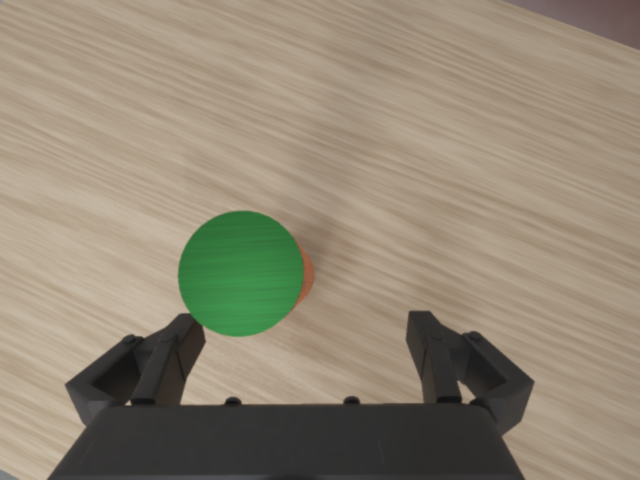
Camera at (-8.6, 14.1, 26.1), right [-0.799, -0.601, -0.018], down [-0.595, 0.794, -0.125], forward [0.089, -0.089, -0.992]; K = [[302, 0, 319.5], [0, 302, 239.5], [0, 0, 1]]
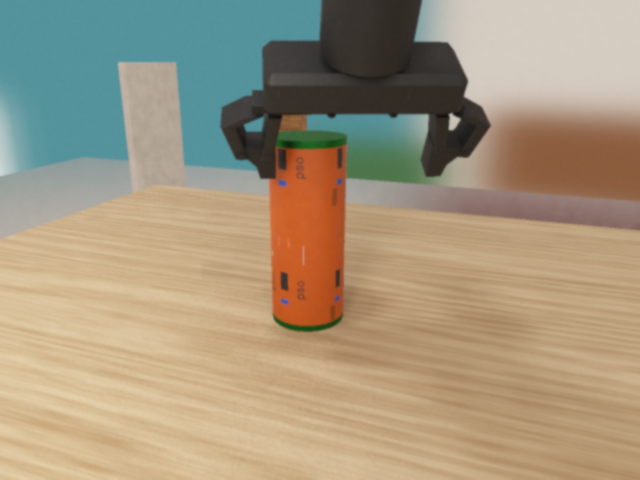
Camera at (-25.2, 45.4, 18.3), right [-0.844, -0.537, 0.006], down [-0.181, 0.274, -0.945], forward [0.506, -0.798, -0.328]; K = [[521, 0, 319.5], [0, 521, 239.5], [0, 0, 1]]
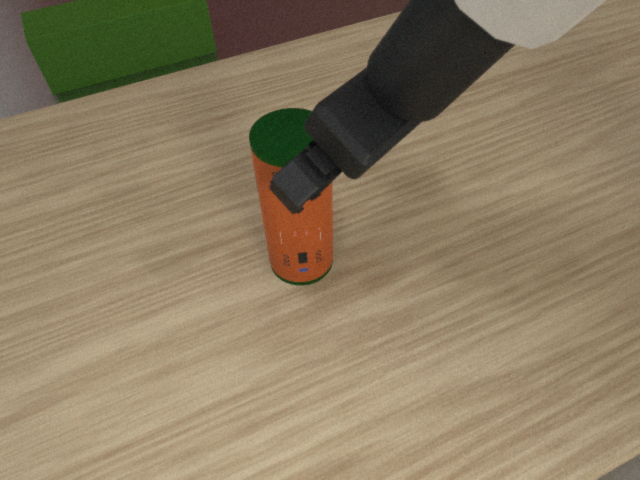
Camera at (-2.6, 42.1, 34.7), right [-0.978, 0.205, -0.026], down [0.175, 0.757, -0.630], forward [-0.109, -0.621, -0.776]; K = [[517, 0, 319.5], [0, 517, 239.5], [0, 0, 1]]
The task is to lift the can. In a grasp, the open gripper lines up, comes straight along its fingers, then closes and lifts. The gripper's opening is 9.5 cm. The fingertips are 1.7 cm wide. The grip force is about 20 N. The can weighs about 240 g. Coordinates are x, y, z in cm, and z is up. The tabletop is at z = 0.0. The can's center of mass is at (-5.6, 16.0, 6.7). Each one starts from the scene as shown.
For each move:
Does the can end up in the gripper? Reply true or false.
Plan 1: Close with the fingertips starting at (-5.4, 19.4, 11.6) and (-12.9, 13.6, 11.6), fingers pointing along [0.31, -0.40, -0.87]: false
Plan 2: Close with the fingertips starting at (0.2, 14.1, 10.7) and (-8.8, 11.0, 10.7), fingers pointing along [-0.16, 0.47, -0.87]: false
